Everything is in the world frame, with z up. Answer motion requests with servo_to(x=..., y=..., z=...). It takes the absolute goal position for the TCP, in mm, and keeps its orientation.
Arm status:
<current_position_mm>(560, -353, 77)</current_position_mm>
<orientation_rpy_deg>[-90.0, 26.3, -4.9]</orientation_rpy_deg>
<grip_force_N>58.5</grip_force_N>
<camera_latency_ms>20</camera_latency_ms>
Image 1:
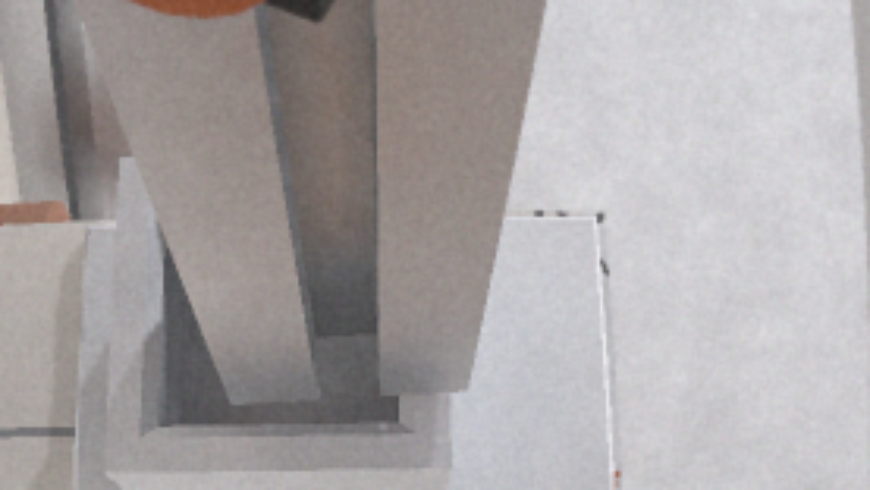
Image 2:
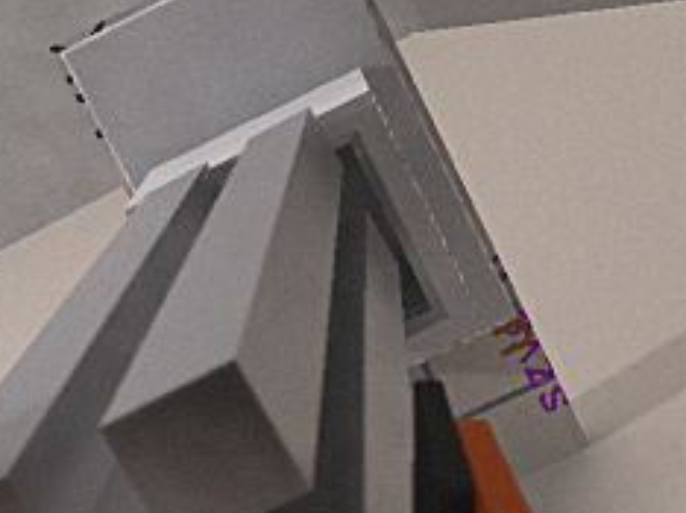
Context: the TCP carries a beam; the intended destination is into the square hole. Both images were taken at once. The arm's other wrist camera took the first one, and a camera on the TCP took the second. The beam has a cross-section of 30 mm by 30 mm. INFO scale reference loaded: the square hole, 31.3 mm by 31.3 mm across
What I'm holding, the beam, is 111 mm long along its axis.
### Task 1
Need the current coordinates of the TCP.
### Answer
(560, -353, 77)
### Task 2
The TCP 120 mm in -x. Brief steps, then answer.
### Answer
Now at (560, -353, 77)
Move by (-120, 0, 0)
x: 560 - 120 = 440
y: -353 + 0 = -353
z: 77 + 0 = 77
Final answer: servo_to(x=440, y=-353, z=77)
